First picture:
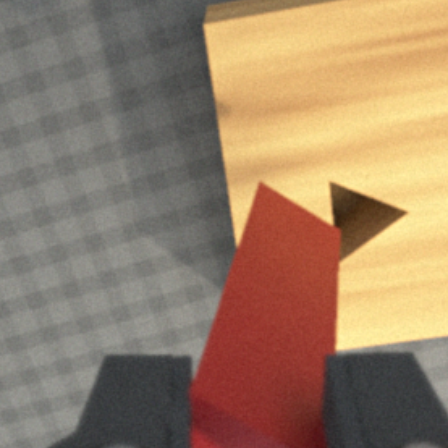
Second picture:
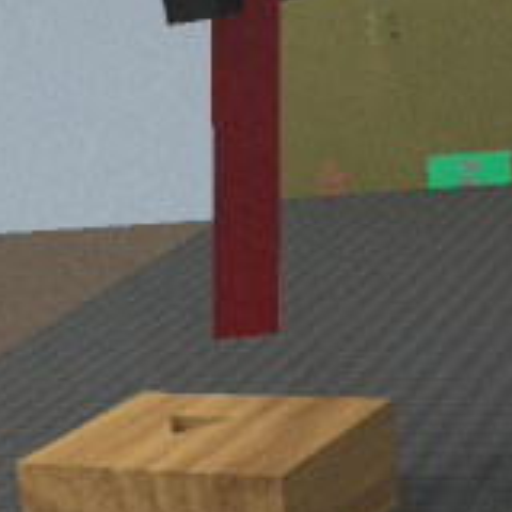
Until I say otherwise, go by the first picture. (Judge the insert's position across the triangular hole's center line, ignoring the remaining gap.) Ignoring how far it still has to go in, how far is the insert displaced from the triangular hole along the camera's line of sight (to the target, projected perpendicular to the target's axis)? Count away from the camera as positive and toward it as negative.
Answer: -10.5 mm
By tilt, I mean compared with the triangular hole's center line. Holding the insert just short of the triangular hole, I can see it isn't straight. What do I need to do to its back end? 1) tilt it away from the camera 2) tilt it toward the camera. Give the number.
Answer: 1
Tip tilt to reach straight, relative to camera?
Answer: 3° toward the camera.
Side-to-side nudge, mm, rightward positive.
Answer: 16.9 mm
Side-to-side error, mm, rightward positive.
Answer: -16.9 mm
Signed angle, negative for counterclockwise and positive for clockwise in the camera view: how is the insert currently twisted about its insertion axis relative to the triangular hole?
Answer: 9°
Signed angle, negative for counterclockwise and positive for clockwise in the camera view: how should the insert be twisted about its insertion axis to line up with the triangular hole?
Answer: -9°
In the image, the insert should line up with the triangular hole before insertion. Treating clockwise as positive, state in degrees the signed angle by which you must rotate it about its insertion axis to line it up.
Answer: -9°
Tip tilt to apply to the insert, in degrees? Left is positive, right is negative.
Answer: +5°
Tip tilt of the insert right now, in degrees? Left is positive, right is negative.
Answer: -5°
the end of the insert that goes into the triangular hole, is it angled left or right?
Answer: right
